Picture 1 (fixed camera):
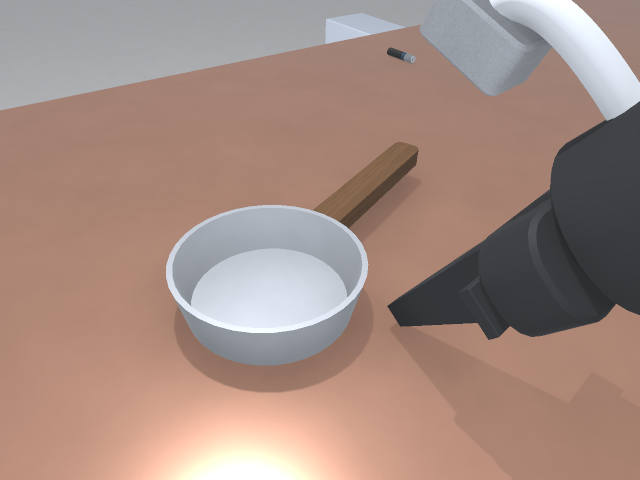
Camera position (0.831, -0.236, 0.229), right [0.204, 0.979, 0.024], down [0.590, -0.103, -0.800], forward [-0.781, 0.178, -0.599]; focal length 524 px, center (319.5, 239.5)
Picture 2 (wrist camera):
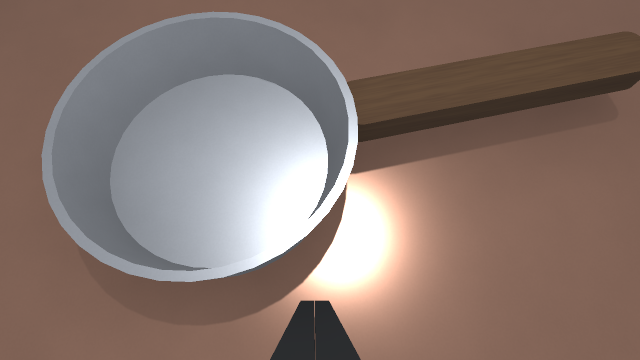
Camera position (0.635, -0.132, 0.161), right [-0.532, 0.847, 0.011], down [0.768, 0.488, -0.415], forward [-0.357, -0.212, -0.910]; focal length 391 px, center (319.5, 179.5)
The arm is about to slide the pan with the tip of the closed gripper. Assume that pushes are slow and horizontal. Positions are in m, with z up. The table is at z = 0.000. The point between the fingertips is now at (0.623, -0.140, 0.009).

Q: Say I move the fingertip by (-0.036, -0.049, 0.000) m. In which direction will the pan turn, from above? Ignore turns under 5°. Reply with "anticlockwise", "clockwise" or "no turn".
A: no turn

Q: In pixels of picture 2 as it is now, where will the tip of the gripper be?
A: (263, 176)

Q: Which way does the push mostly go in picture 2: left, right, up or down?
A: up

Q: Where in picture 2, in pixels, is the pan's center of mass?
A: (250, 144)

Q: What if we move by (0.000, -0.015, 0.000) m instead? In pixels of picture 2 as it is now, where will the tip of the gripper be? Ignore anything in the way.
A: (280, 292)

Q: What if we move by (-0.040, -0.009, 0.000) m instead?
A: (349, 216)
